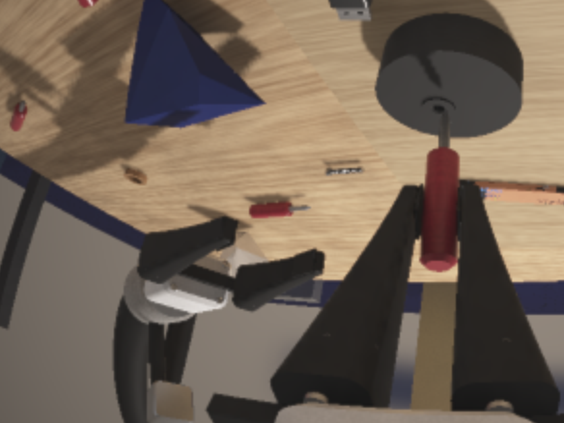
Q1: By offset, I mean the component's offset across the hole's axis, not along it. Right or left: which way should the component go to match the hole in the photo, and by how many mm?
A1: Left, 3.2 mm
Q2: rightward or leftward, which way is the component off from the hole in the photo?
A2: rightward
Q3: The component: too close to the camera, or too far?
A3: Too close
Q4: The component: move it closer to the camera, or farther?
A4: Farther
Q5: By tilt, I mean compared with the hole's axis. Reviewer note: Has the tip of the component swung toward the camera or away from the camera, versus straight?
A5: The tip has swung 10° away from the camera.
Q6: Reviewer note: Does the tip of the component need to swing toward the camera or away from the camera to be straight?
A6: The tip needs to swing 10° toward the camera.
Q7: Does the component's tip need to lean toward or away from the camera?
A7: It needs to lean toward the camera.
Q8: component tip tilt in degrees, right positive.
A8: -3
